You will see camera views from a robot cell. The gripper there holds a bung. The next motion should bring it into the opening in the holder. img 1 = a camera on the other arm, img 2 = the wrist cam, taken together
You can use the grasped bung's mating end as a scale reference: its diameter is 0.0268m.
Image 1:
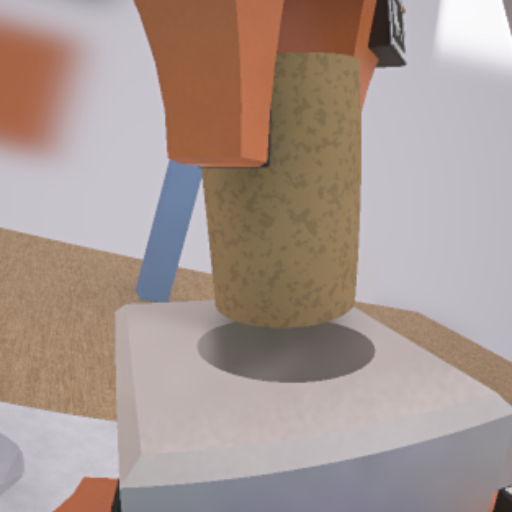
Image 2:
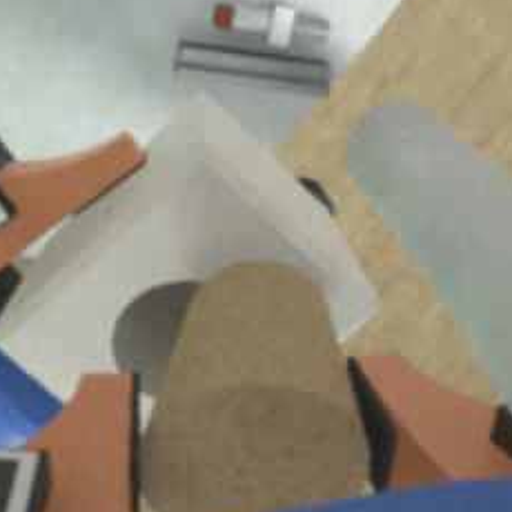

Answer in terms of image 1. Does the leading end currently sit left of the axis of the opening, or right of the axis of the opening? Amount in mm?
left, 1 mm
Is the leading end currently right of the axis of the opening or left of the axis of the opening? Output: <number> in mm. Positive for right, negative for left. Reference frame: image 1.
-1
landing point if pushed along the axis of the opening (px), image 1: (284, 317)
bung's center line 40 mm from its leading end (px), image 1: (275, 69)
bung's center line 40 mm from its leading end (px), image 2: (251, 470)
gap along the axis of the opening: 3 mm
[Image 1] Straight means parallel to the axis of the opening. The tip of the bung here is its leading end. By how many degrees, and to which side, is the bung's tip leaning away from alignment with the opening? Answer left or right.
2.3 degrees, right
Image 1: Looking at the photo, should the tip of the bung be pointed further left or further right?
It should be pointed further left.
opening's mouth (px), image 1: (286, 344)
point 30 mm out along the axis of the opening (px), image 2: (181, 446)
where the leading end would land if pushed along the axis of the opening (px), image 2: (256, 315)
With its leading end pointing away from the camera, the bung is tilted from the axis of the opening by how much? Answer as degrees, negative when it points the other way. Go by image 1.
+4.6
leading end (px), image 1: (285, 300)
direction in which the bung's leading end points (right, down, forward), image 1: [0.07, 0.98, 0.16]
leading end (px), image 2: (257, 324)
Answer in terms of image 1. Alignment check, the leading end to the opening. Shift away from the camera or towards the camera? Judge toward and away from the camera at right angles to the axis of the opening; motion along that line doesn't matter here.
towards
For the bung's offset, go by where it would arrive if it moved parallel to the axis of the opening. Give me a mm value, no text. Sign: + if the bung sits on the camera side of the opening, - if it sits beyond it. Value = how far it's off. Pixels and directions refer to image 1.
-14
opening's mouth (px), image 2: (186, 346)
